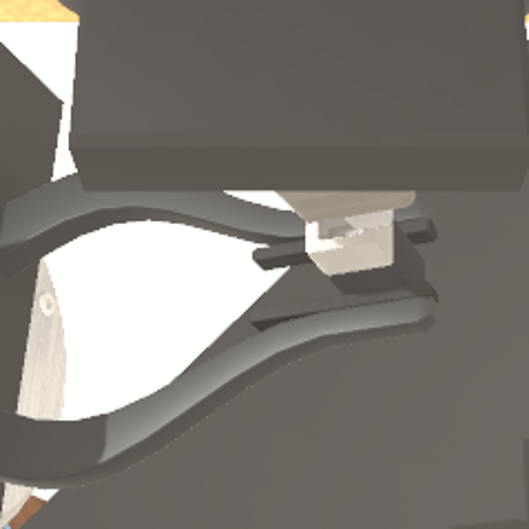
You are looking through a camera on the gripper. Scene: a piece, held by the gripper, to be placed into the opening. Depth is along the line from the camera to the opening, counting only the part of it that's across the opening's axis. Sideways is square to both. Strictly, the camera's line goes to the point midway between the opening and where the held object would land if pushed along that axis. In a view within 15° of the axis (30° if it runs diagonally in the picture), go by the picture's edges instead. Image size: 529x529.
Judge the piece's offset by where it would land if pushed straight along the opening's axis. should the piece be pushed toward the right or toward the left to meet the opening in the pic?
toward the left

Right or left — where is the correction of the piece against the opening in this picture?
Left

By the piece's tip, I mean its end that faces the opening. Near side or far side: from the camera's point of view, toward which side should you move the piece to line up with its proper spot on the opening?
Far side

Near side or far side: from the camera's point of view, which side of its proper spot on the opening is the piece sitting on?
Near side

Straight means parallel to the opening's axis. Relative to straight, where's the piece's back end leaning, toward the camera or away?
It's leaning toward the camera.
